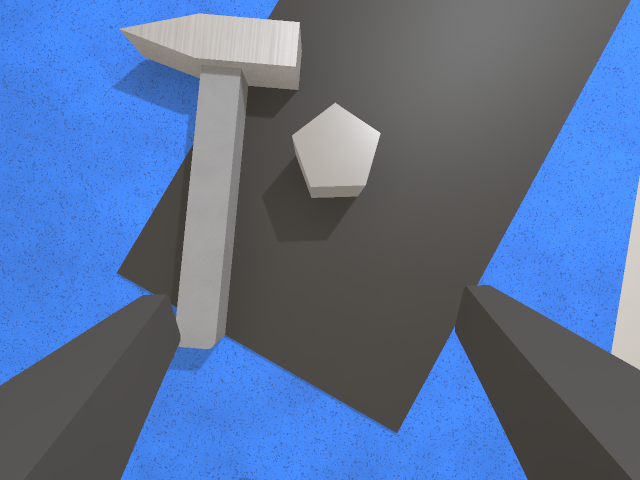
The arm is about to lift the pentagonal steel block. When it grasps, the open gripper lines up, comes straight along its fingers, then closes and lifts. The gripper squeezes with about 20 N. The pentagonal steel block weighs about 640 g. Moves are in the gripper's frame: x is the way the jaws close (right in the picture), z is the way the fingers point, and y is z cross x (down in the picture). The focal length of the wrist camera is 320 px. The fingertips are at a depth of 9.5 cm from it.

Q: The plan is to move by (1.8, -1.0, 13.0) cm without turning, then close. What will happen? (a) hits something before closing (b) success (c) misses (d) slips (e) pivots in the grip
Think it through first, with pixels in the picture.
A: Open fingertips: (276, 166) and (407, 162)
Their height above the table: 3.6 cm
Way in: clear.
The fingers overlap it by 0.9 cm from their tips.
They meet a corner or a slope.
That's too steep for friction to hold.
Answer: d

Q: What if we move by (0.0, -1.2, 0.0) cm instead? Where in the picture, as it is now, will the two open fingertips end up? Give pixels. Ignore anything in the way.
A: (164, 281) and (467, 272)

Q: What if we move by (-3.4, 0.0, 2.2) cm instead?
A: (101, 277) and (338, 270)
